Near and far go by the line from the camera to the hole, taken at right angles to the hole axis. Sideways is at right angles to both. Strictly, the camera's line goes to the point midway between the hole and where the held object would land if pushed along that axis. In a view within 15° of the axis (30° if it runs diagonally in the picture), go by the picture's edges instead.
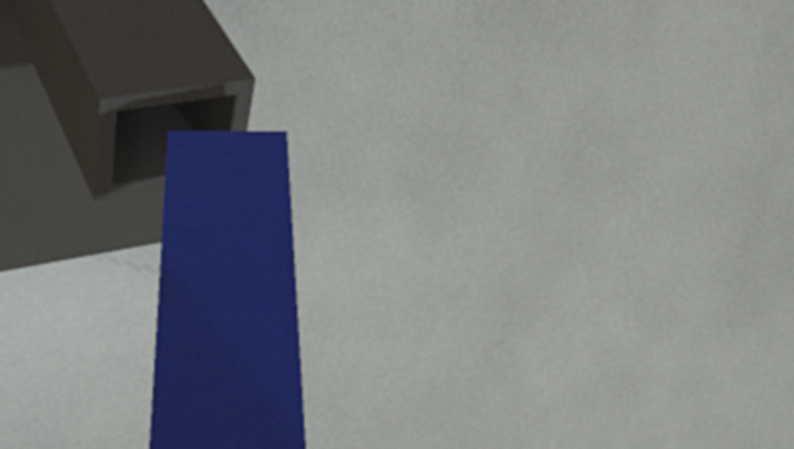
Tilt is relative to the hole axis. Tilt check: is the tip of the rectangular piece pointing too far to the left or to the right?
right

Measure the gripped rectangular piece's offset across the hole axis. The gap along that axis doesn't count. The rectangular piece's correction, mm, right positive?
-3.2 mm

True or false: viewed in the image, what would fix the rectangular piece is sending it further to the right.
False

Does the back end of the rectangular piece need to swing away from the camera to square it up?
Yes

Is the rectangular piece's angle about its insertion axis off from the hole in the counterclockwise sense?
Yes.

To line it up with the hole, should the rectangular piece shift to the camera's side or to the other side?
the other side
